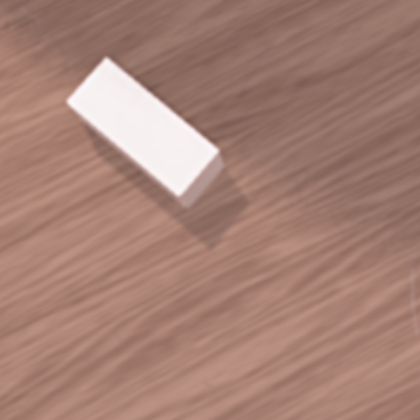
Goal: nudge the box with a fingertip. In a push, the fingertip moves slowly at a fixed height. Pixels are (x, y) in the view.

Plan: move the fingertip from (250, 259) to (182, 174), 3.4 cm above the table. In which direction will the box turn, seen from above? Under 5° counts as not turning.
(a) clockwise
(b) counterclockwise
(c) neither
c
